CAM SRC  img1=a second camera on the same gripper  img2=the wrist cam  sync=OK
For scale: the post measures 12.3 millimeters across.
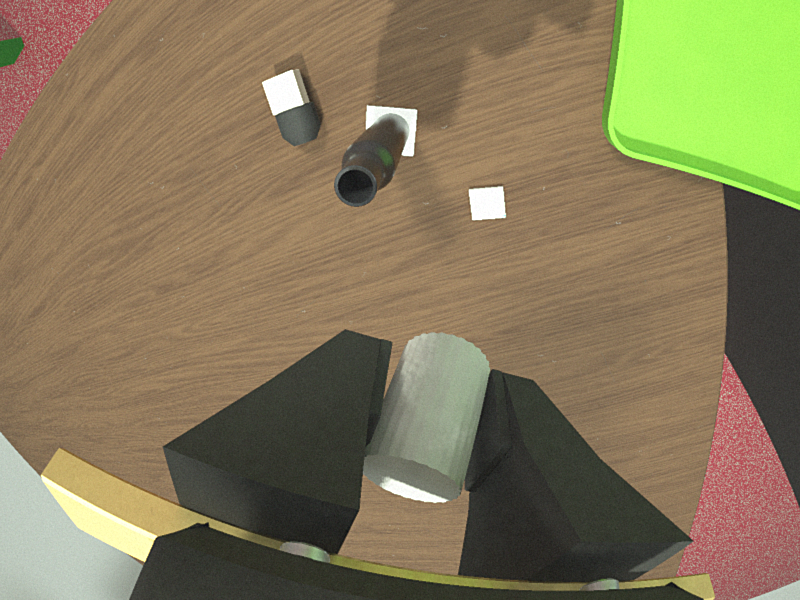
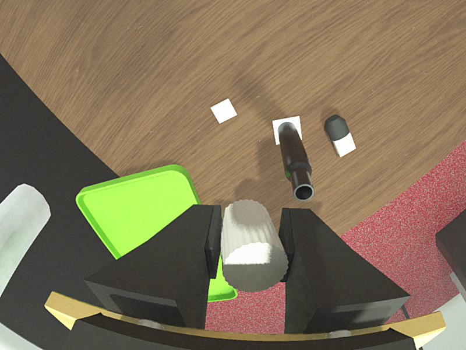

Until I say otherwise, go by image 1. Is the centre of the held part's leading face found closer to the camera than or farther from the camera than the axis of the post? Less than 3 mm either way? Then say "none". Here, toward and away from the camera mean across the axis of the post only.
farther

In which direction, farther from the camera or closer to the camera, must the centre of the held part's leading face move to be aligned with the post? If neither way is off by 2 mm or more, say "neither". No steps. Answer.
closer

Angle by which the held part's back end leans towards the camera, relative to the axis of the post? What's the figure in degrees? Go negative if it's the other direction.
-13

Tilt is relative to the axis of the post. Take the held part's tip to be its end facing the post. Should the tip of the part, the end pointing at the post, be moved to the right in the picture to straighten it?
No

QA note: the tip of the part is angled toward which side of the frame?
Right
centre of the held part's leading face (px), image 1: (446,363)
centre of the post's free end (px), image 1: (355,186)
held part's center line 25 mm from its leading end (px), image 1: (412,467)
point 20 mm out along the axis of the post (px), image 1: (339,212)
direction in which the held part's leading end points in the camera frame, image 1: [0.30, -0.66, 0.69]
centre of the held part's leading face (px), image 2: (244,221)
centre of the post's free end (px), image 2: (304,192)
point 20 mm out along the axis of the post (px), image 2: (309,216)
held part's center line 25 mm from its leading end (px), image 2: (254,263)
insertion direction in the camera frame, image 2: [0.09, -0.53, 0.84]
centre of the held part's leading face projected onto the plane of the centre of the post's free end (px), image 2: (248,165)
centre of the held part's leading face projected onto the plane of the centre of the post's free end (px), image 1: (445,268)
